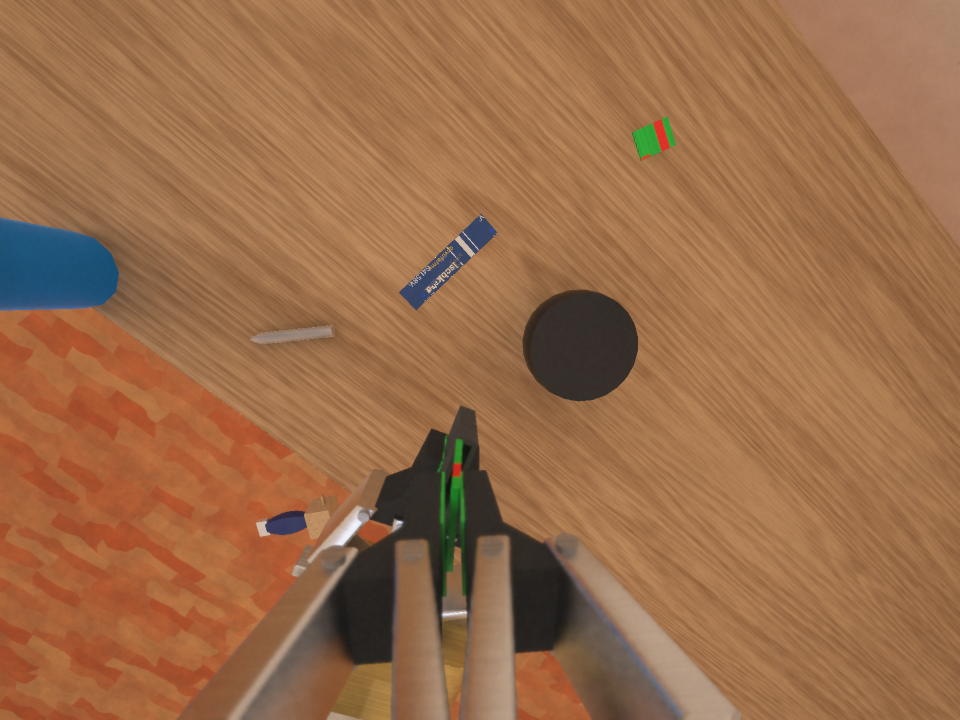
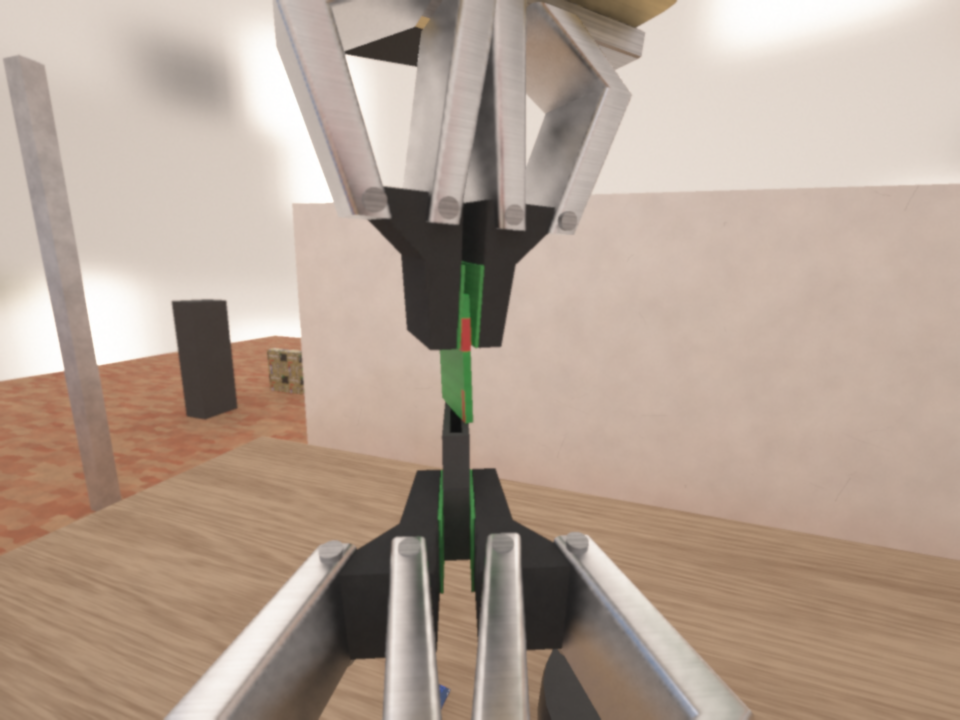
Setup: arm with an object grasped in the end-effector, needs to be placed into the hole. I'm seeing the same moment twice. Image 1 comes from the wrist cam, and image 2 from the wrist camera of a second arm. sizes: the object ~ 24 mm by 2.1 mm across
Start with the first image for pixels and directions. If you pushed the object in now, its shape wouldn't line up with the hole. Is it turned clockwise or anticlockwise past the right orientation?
It's turned anticlockwise past it.
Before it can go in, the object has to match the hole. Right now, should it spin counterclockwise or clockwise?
clockwise
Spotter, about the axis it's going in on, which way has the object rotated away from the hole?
Counterclockwise
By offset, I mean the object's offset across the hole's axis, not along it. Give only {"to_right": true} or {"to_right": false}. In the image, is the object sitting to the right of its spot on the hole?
{"to_right": true}
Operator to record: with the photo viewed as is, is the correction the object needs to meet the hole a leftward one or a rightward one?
Leftward
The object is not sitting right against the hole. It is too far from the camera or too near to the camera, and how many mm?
Too near to the camera, by 2.2 mm.
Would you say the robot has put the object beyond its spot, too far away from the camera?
No
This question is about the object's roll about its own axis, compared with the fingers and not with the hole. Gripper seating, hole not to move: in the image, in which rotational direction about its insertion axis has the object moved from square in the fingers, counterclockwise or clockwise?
Clockwise
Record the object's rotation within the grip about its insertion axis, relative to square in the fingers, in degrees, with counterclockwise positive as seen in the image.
-5°
